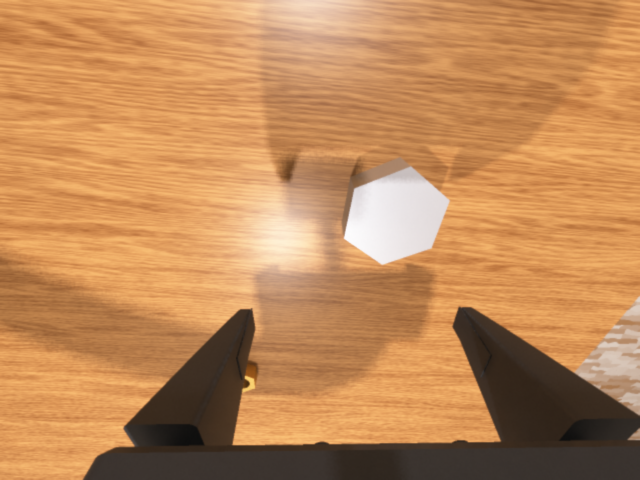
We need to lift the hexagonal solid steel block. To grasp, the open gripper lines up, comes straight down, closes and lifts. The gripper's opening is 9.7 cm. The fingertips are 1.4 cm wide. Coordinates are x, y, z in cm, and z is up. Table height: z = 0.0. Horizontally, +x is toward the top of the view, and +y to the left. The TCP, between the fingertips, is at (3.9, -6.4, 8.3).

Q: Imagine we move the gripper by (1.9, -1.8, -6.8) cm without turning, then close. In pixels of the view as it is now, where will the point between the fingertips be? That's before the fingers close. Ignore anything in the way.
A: (371, 220)

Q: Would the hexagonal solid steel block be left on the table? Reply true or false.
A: false

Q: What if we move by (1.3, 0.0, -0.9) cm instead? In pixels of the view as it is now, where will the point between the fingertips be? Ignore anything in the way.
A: (354, 283)

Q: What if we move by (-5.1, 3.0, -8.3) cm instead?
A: (302, 289)

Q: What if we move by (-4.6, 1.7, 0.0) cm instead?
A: (318, 377)

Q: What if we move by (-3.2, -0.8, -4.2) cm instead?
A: (356, 306)
